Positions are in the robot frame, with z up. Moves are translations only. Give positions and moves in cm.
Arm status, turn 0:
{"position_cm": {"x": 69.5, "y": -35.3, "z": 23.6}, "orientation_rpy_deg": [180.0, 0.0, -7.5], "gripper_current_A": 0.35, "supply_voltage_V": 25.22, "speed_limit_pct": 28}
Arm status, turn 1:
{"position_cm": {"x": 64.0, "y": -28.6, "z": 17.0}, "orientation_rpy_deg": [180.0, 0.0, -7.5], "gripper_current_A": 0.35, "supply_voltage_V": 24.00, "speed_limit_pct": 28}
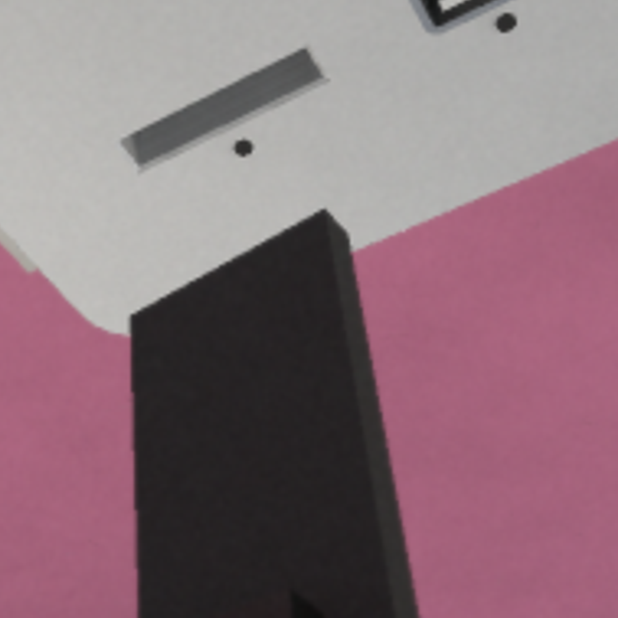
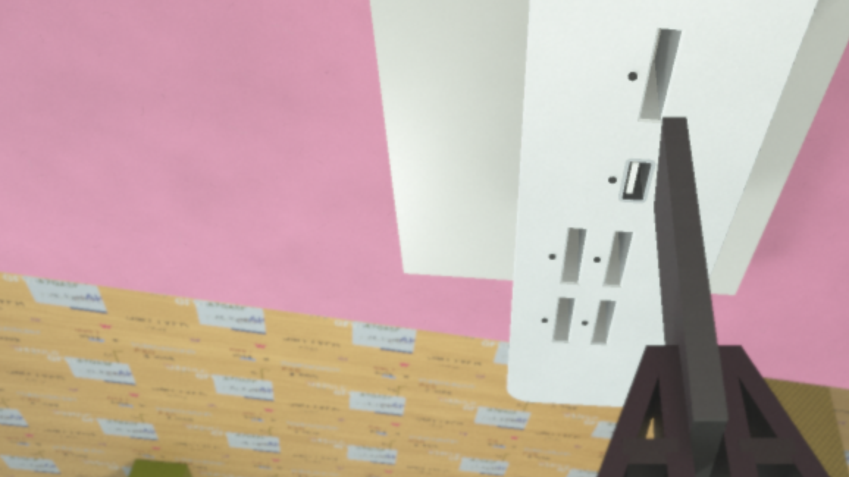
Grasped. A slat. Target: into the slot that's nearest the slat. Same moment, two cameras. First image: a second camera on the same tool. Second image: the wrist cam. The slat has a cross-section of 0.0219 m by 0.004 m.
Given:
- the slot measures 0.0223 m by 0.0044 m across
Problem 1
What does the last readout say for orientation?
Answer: [180.0, 0.0, -7.5]
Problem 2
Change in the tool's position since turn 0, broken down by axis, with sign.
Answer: {"x": -5.5, "y": 6.7, "z": -6.6}
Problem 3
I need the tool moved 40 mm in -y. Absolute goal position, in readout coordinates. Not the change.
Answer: {"x": 64.0, "y": -32.6, "z": 17.0}
